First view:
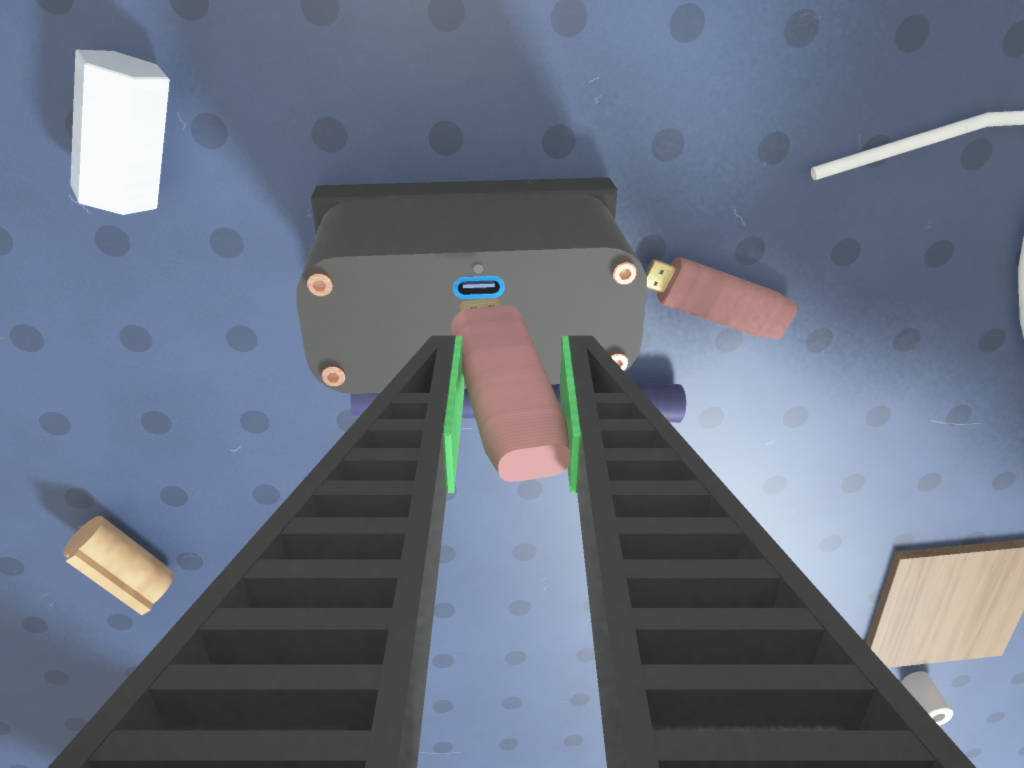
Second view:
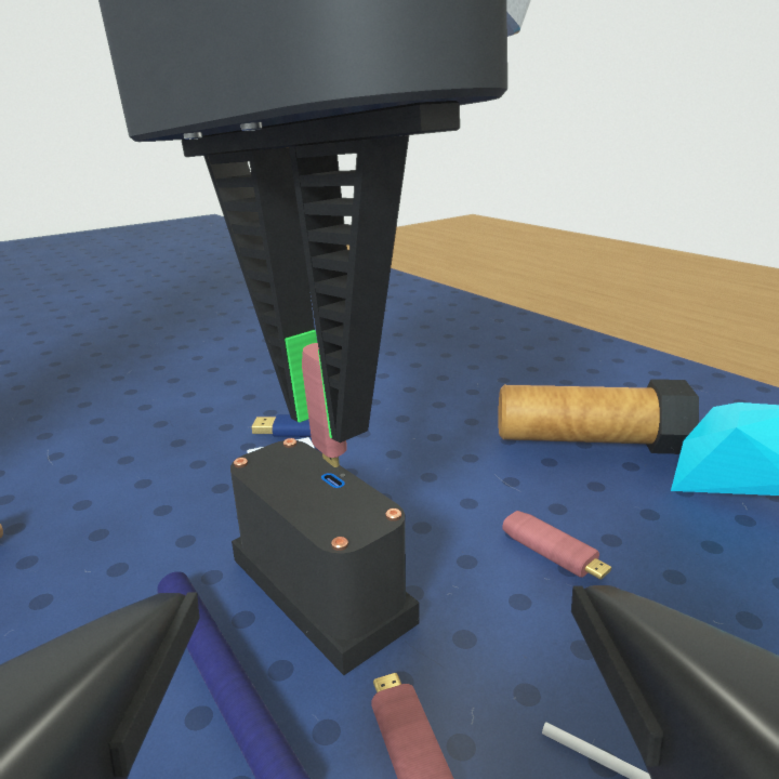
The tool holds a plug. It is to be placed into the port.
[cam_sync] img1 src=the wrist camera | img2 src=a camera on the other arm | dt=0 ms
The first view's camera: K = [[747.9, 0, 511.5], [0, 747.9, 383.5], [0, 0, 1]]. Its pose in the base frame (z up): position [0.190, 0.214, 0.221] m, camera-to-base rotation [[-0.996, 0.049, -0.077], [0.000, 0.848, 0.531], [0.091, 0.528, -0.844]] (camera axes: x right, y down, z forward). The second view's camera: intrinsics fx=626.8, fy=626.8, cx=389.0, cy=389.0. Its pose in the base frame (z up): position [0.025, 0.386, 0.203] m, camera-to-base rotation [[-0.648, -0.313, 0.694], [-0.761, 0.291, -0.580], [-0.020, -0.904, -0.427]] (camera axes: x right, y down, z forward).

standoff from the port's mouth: 8.0 mm
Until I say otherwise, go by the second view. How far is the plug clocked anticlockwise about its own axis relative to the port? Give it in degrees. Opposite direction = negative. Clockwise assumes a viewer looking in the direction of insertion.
0.0
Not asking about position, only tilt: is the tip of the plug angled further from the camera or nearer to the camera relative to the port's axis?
further
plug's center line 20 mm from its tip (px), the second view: [326, 416]
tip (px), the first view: [479, 304]
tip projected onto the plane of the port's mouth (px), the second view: [332, 480]
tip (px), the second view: [331, 461]
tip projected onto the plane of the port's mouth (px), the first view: [477, 287]
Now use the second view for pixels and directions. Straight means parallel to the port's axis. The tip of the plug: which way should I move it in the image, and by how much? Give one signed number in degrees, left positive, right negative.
1.8°
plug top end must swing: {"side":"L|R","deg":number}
{"side":"R","deg":1.8}
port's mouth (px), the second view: [332, 480]
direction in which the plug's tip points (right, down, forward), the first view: [-0.22, -0.62, 0.76]
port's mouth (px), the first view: [478, 287]
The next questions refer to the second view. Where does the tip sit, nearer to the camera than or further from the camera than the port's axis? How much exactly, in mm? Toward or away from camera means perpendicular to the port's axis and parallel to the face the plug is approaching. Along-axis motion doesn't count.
0.2 mm further
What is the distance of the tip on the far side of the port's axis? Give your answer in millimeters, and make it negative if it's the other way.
+0.2
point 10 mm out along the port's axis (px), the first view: [481, 308]
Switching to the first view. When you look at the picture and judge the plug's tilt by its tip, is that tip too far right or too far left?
The tip is too far left.
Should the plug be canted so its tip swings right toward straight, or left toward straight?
Right
